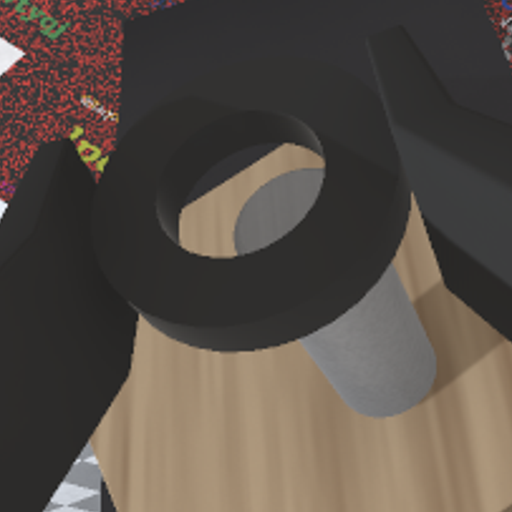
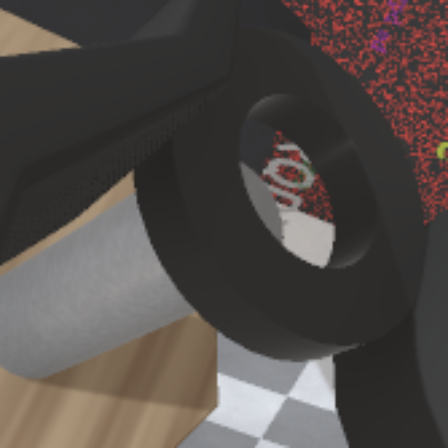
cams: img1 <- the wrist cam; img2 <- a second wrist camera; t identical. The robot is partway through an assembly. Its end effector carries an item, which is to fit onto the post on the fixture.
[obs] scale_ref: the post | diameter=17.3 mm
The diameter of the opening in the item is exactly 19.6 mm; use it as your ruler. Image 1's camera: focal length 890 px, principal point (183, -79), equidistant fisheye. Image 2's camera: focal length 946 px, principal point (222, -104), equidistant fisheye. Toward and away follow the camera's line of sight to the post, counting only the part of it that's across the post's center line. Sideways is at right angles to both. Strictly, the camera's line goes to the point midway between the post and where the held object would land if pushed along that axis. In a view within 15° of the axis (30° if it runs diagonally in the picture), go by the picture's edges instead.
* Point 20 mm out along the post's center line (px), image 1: (237, 120)
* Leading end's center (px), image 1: (257, 211)
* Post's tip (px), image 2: (236, 212)
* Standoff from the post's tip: 9.5 mm
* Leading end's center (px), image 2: (269, 201)
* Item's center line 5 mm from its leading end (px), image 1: (243, 188)
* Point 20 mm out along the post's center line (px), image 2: (358, 140)
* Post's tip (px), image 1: (294, 216)

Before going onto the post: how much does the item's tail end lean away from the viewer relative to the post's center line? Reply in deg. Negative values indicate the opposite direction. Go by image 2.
-1.3

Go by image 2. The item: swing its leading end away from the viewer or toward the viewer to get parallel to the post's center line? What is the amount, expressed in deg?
1.3° toward
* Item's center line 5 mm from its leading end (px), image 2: (300, 185)

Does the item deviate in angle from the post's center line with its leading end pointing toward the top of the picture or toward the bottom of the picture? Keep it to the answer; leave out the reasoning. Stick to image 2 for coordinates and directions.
Up

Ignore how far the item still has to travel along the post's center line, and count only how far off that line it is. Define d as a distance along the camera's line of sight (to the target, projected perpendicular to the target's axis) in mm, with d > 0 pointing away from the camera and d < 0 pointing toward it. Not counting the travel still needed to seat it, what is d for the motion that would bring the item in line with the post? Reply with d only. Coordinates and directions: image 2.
5.2

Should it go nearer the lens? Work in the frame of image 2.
No
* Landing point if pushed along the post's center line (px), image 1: (284, 252)
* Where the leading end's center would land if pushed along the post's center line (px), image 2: (213, 233)
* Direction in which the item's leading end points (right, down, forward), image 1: [0.38, 0.74, 0.55]

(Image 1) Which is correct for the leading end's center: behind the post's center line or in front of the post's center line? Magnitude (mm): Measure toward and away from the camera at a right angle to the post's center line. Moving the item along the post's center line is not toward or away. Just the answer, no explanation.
4.0 mm in front

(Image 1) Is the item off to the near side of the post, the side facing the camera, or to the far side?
near
